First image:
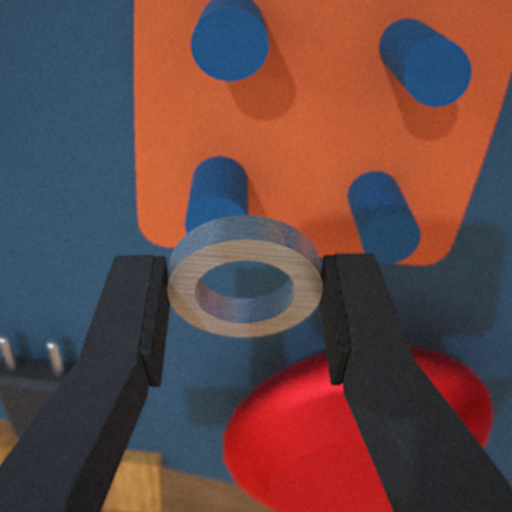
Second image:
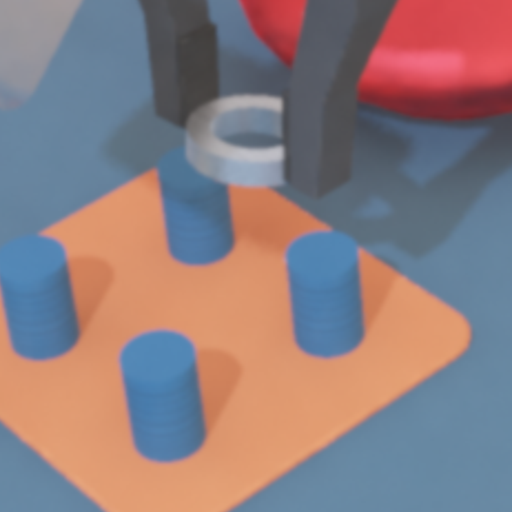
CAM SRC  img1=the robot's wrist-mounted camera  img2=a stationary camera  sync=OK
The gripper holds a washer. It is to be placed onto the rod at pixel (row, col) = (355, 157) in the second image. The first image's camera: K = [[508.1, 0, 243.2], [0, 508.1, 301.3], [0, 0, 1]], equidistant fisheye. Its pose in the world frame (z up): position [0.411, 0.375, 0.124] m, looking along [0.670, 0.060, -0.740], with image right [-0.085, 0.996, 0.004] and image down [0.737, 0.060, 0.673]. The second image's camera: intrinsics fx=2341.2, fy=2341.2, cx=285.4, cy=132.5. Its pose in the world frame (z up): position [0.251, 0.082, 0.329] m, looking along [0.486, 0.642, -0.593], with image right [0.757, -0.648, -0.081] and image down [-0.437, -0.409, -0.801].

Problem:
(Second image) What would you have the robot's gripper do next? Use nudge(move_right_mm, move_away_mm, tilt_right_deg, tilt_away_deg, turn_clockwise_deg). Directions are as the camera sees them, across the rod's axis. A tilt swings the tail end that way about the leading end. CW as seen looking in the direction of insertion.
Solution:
nudge(-23.9, -23.0, -8, -7, 0)
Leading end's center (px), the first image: (244, 268)
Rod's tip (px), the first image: (229, 45)
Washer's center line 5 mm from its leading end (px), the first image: (244, 290)
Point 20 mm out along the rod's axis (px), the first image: (227, 73)
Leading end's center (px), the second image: (253, 153)
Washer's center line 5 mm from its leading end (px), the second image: (254, 131)
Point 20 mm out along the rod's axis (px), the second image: (145, 276)
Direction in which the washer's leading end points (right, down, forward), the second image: [-0.04, 0.88, 0.48]
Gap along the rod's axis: 29 mm
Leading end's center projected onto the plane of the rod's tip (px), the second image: (266, 264)
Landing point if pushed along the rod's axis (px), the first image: (243, 189)

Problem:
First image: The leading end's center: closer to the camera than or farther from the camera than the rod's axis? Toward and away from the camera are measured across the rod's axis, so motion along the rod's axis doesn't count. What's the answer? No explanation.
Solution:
Farther

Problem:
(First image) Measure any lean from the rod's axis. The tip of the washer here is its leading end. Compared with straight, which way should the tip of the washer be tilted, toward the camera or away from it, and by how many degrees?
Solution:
Away from the camera, 10°

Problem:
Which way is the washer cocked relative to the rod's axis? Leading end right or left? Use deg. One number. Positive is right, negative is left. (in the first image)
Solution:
-1
